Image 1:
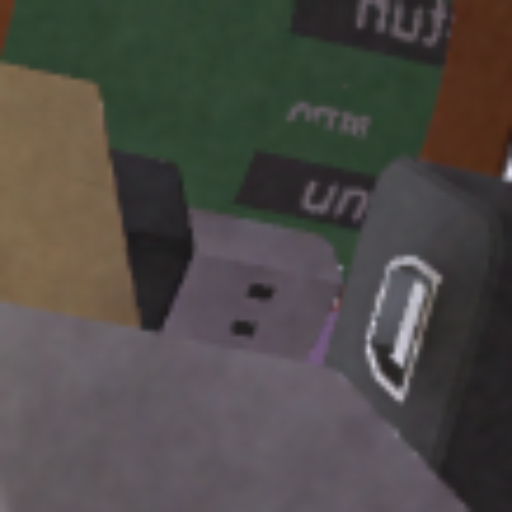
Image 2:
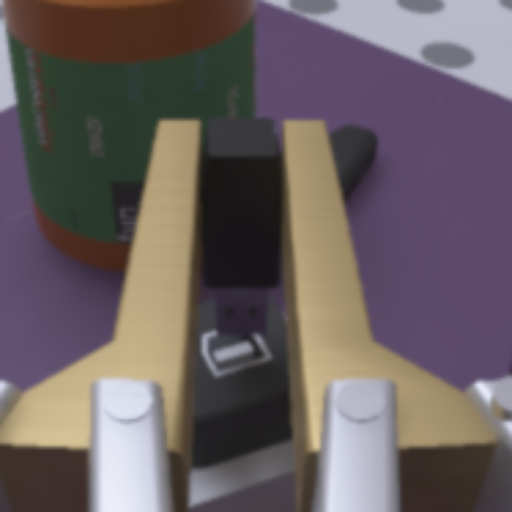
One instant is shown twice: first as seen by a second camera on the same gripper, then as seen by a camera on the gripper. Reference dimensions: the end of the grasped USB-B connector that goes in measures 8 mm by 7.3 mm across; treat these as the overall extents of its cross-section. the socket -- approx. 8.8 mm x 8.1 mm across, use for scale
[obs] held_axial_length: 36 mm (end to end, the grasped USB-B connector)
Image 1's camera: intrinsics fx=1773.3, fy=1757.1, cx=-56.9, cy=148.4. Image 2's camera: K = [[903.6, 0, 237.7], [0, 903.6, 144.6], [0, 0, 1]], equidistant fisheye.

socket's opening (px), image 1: [398, 321]
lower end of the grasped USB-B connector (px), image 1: [317, 293]
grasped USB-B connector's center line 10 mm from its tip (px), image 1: [189, 267]
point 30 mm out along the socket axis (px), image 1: [16, 242]
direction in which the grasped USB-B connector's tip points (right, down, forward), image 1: [0.97, 0.21, 0.14]
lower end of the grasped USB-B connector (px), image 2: [241, 320]
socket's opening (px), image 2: [233, 348]
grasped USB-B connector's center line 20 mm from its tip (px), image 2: [241, 225]
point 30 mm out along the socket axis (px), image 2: [232, 207]
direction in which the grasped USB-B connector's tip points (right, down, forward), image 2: [0.00, 0.83, 0.56]
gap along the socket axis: 7.2 mm
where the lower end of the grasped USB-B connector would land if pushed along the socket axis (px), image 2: [241, 350]
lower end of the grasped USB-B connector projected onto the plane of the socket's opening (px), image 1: [407, 312]

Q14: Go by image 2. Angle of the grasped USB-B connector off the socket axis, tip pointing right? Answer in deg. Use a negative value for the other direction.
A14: 0

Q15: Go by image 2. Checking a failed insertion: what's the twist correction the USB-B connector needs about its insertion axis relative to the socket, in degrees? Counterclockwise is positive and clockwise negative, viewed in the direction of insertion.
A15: 23°

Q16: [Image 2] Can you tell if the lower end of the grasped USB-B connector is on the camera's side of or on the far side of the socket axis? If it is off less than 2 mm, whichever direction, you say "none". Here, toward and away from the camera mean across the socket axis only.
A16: none

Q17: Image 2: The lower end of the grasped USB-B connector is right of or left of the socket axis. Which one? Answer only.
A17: right

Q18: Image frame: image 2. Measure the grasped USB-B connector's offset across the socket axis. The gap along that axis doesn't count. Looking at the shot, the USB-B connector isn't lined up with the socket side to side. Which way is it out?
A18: Right

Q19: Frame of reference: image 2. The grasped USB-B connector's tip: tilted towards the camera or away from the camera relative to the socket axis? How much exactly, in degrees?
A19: 0 deg
